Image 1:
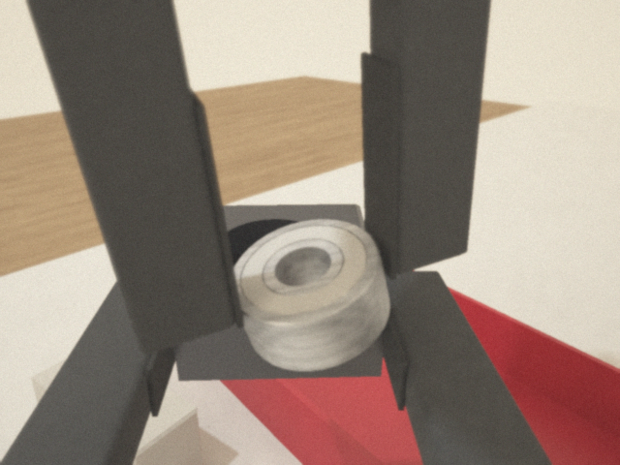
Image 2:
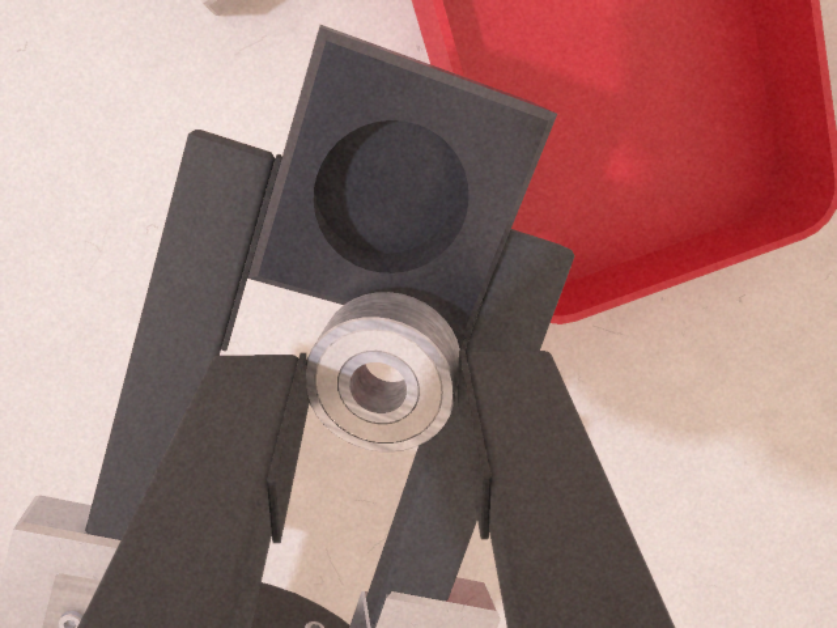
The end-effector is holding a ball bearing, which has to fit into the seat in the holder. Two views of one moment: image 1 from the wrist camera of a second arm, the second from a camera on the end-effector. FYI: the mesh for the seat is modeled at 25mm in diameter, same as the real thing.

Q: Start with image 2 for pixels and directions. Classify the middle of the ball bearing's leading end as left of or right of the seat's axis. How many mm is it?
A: Left, 6 mm

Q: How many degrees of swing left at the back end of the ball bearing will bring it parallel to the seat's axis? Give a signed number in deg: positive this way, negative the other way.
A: -15

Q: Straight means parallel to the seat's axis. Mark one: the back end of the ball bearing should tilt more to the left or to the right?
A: right

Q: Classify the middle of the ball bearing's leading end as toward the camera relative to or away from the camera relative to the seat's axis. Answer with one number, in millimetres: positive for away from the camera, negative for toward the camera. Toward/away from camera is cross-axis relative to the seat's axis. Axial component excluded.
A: 26
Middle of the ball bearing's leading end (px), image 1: (317, 311)
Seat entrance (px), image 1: (273, 248)
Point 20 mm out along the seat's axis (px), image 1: (270, 159)
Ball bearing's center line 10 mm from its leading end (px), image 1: (303, 267)
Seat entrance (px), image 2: (392, 199)
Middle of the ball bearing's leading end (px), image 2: (390, 358)
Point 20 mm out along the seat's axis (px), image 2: (404, 236)
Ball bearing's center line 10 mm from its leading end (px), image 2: (378, 387)
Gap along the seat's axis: 3 mm
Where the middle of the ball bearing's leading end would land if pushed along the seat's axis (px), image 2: (388, 349)
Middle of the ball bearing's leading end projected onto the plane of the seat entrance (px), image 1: (317, 326)

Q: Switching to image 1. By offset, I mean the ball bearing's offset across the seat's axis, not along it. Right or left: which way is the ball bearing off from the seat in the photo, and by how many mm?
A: Right, 8 mm

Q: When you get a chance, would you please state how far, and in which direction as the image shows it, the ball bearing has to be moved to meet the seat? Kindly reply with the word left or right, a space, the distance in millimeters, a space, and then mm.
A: left 8 mm

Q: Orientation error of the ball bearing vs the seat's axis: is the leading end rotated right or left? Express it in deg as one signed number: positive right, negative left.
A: 14
